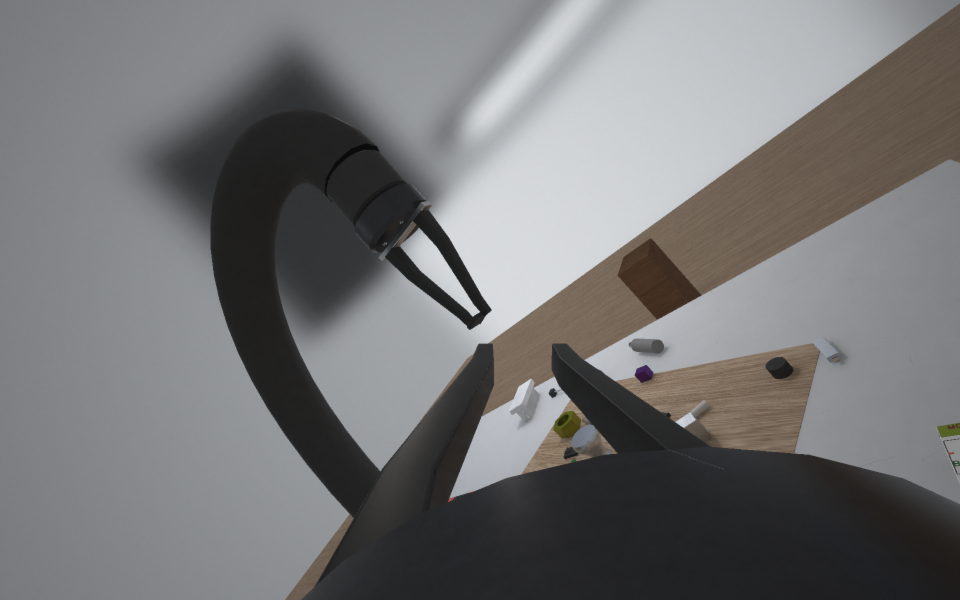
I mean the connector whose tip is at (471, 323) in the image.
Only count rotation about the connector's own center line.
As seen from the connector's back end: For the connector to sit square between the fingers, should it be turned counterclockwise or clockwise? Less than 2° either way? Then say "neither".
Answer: counterclockwise
